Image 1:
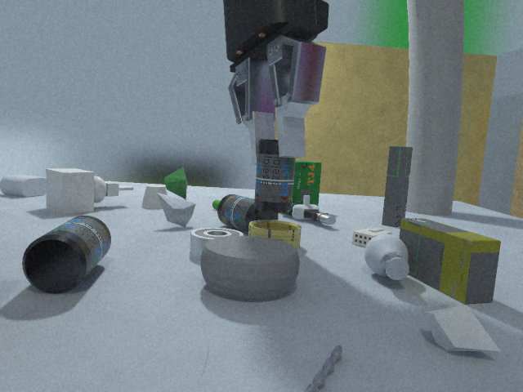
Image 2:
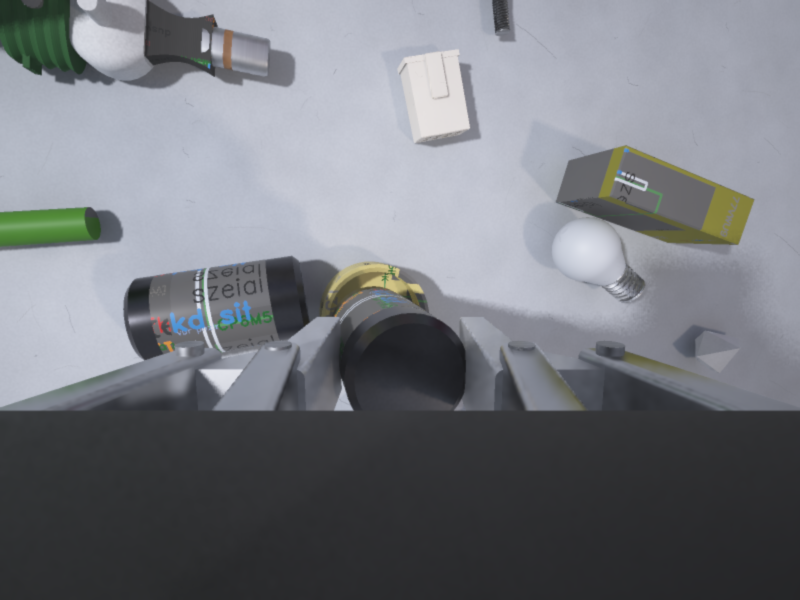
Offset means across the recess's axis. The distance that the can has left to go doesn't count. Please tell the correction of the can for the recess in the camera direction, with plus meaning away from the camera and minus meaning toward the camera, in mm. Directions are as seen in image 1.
-2.6 mm
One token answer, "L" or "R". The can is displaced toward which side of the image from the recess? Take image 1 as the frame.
L
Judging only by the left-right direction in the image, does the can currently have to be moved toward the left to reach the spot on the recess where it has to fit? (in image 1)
No
